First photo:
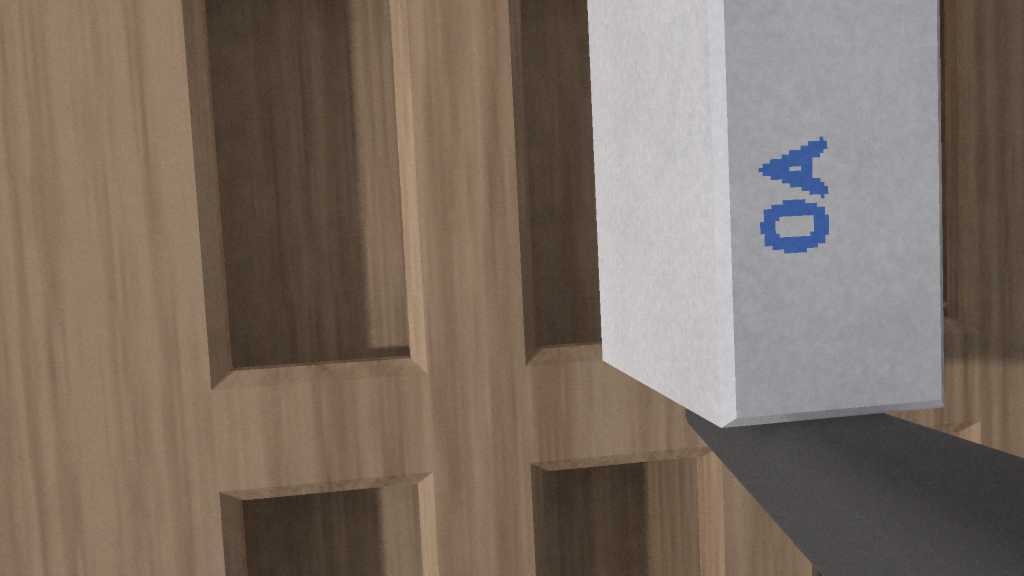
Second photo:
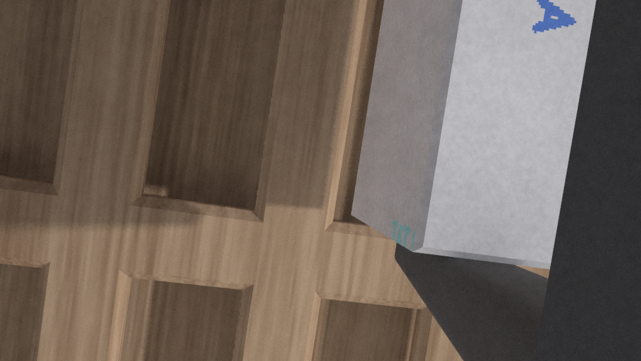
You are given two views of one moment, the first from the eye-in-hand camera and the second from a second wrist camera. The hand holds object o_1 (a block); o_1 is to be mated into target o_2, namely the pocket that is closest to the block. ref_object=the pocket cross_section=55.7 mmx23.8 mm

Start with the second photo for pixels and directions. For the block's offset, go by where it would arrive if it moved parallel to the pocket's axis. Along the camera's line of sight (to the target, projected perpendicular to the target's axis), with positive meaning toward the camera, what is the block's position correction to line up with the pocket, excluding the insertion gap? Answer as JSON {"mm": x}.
{"mm": -2}
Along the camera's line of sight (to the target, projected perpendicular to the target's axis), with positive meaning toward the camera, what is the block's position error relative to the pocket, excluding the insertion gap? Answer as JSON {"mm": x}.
{"mm": 2}
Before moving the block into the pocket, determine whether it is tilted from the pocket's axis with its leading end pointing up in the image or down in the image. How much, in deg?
0 degrees
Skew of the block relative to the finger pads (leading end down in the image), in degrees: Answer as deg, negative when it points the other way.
0
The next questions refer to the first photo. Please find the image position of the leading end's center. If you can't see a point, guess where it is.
[669, 142]
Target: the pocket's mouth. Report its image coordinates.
[615, 142]
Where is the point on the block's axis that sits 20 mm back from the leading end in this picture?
[740, 121]
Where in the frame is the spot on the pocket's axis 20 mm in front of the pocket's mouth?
[665, 124]
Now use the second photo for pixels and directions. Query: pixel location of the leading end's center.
[419, 89]
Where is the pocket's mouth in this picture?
[406, 105]
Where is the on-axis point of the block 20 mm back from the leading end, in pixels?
[463, 76]
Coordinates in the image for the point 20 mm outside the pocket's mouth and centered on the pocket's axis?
[441, 97]
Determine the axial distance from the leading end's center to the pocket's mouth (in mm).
14
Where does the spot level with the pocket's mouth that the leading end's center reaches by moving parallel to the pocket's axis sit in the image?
[396, 96]
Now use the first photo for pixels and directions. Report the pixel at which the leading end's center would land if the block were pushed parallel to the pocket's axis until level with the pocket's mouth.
[633, 153]
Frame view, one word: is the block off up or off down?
down
